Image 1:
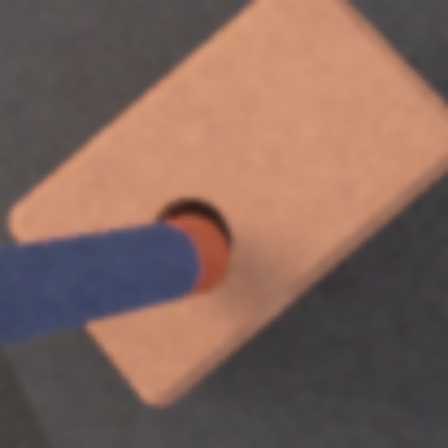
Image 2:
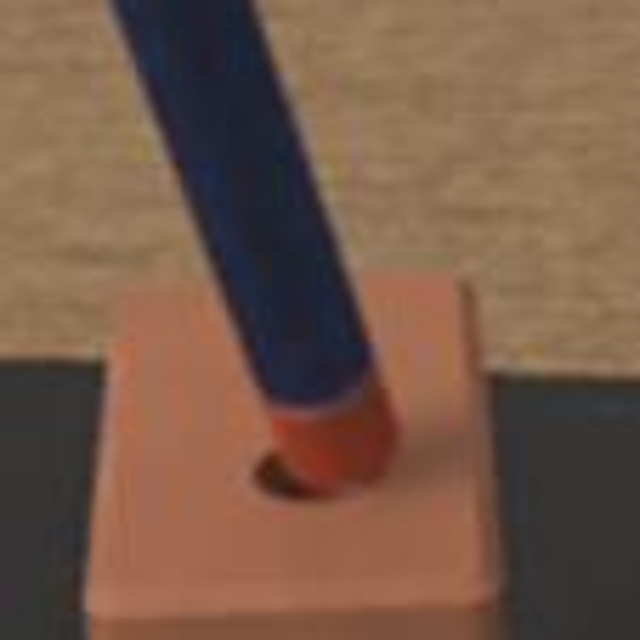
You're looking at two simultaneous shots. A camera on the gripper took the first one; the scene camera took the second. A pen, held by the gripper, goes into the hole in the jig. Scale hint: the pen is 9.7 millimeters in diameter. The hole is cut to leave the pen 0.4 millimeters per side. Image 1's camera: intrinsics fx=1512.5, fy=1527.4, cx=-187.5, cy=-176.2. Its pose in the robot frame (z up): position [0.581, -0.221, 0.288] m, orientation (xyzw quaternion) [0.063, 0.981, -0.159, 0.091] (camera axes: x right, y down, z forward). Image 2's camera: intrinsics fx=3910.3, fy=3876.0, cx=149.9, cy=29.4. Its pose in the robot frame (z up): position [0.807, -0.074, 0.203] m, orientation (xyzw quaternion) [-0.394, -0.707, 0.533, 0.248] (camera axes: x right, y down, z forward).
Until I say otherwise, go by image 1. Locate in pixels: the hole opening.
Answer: (191, 237)
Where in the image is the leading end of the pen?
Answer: (197, 255)
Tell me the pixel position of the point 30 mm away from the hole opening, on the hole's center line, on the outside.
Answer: (184, 238)
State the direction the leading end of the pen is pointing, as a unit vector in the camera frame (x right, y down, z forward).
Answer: [0.61, 0.14, 0.78]
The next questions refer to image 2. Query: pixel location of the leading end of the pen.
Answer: (343, 447)
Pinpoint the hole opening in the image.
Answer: (318, 470)
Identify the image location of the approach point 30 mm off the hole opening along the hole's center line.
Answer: (296, 125)
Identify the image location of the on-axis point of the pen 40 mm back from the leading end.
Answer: (215, 94)
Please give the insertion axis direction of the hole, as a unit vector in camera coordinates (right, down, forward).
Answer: [0.07, 0.92, 0.38]
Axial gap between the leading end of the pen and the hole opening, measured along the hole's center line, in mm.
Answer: 2 mm
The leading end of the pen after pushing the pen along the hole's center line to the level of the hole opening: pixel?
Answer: (345, 474)
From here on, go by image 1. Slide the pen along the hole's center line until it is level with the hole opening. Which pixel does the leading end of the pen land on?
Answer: (197, 254)
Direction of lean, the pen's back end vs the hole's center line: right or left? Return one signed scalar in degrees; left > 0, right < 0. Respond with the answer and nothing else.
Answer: +22
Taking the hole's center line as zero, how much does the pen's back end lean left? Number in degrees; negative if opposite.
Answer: +22
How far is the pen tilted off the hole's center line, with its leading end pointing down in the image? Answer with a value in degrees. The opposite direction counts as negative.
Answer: -4
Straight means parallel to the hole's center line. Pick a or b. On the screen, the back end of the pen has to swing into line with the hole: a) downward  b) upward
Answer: b
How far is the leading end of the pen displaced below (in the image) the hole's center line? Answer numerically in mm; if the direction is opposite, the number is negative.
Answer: +2
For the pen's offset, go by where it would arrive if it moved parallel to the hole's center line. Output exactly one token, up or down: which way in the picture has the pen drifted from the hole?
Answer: down
